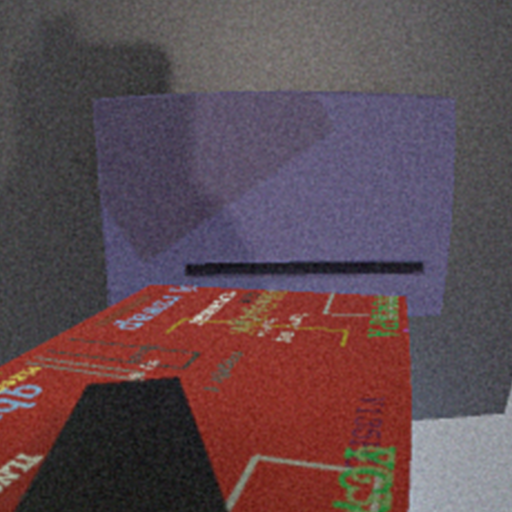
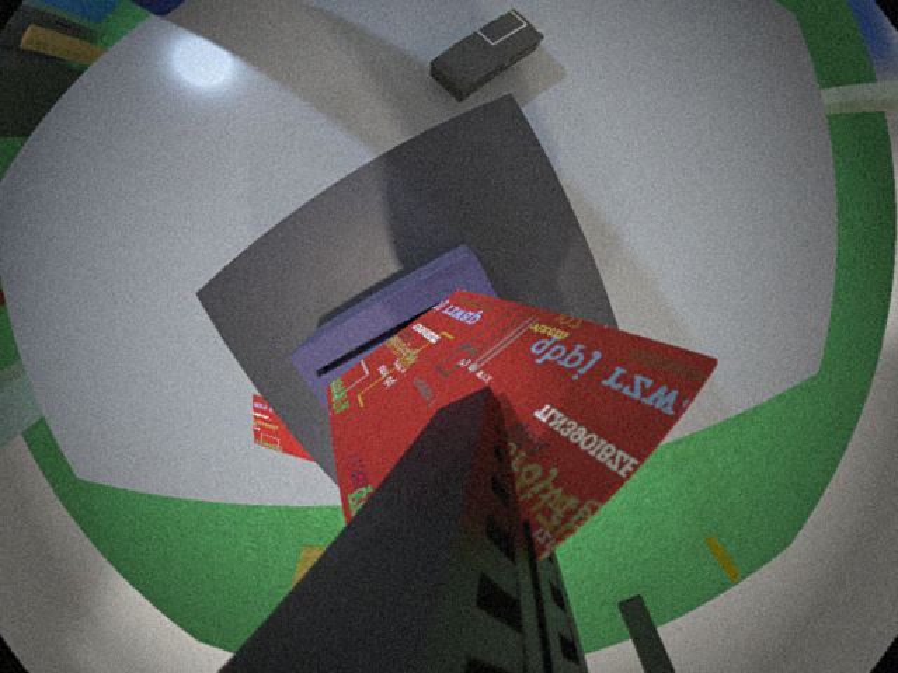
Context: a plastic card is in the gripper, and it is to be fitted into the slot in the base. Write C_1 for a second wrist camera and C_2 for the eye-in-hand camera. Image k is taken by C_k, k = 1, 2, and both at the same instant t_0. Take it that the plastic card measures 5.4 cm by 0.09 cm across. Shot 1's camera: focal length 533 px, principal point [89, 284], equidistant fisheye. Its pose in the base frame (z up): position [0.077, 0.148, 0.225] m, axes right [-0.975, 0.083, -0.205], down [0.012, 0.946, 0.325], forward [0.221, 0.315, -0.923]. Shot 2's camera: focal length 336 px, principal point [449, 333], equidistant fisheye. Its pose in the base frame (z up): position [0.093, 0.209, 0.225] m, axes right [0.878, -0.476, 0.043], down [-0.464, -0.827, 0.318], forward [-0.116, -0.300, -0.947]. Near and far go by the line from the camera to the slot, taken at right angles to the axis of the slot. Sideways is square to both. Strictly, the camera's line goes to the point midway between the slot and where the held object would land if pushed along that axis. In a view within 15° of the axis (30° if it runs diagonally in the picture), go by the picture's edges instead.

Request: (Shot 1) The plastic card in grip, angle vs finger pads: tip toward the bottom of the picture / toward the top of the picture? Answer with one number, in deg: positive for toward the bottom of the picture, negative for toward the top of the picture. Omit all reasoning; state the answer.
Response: +7
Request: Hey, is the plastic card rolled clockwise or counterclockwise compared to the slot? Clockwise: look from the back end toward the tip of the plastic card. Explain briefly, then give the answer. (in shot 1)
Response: Across its tip, its midline runs from [156, 286] to [399, 298]
Matched to the slot, that would run from [156, 281] to [398, 303]
So it's rolled about 2° counterclockwise
So: Counterclockwise
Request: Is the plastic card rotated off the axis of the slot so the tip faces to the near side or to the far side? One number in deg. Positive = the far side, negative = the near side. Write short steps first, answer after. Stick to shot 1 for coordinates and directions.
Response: Tip at [272, 292]
30 mm back along its center line: [228, 341]
If it were straight, that would be at [294, 360]
The difference has a component of 39.2 px to the near side
At about 5.99 px/mm, that's 39.2 / 5.99 = 6.5 mm
Its back end leans asin(6.5 / 30) = 13° that way, so its tip points to the far side
So: +13
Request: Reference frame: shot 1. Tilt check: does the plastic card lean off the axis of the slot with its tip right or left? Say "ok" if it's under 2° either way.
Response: Right
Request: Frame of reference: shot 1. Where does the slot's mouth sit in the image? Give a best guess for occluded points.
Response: [309, 268]
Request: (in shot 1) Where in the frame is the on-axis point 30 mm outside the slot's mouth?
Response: [340, 321]
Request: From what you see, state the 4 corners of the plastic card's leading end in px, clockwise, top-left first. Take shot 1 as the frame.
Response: [156, 284], [399, 296], [398, 300], [157, 288]
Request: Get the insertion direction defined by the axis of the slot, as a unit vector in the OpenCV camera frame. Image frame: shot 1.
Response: [0.21, -0.33, 0.92]
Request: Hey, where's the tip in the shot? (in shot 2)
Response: [393, 338]
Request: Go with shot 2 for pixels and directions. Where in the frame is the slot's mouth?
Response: [375, 342]
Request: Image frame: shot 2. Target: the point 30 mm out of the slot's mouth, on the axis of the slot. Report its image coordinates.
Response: [358, 378]
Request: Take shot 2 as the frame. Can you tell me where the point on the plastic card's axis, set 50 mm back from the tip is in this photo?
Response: [452, 398]
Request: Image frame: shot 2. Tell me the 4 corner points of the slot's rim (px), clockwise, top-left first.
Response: [314, 372], [441, 301], [445, 308], [319, 377]
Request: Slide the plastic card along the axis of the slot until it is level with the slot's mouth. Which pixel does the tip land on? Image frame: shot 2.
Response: [397, 326]
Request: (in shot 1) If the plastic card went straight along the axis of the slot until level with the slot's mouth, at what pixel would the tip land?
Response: [265, 273]
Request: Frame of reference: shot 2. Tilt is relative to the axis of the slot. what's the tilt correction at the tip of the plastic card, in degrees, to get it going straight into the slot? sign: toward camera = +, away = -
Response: +13°
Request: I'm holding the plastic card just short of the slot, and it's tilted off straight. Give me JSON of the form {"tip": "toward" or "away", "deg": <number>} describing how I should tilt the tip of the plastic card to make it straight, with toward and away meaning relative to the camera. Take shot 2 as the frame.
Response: {"tip": "toward", "deg": 13}
